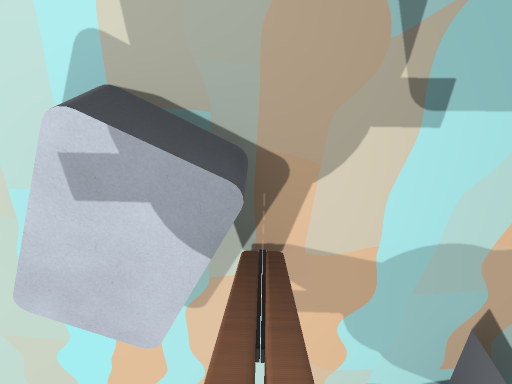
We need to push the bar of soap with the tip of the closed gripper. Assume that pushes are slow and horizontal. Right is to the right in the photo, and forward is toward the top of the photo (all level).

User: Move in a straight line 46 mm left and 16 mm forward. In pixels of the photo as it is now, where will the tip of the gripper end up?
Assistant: (136, 220)

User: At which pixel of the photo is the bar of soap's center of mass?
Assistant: (129, 232)

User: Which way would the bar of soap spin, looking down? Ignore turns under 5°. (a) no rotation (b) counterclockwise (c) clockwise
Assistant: a
